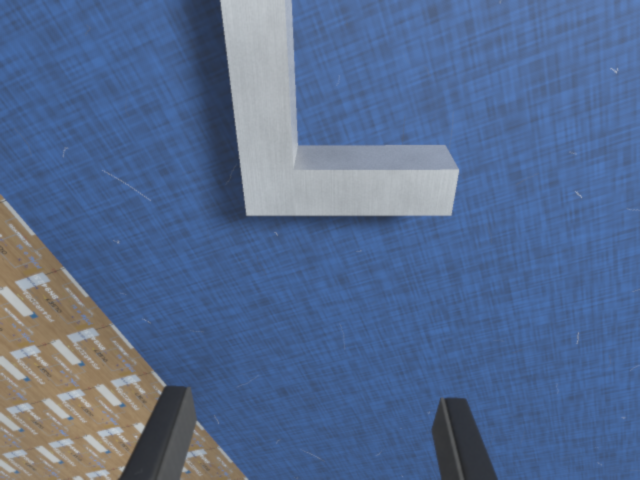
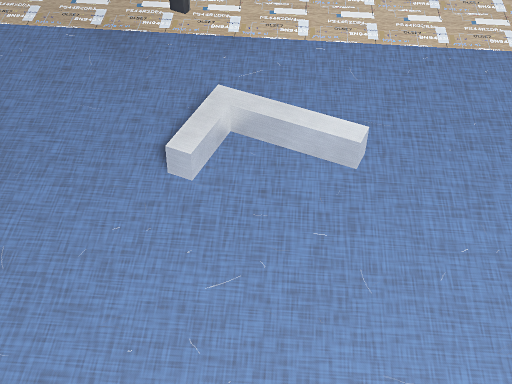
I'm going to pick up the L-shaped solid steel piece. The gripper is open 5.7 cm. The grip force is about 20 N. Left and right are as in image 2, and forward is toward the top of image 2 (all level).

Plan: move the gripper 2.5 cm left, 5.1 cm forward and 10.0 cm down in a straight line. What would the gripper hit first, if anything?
Nothing
